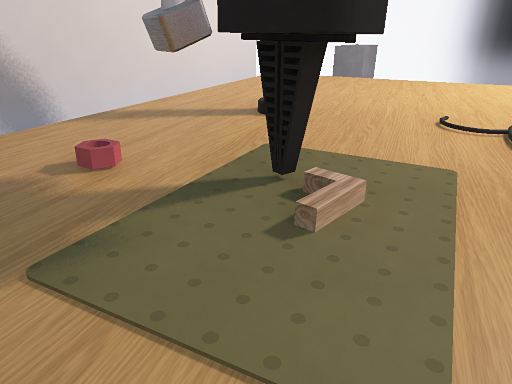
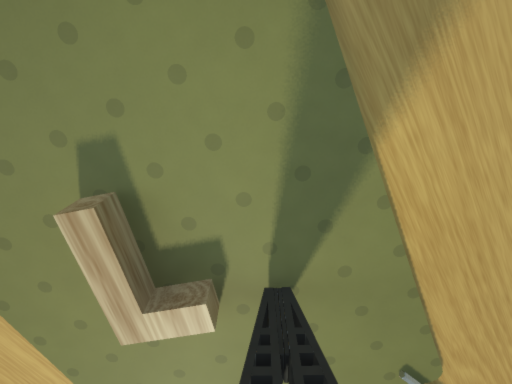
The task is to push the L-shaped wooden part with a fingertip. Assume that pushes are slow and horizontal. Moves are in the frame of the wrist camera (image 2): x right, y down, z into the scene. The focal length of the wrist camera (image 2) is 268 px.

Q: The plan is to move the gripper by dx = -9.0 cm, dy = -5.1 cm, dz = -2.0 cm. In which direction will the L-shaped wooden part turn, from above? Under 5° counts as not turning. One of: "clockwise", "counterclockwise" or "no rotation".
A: counterclockwise
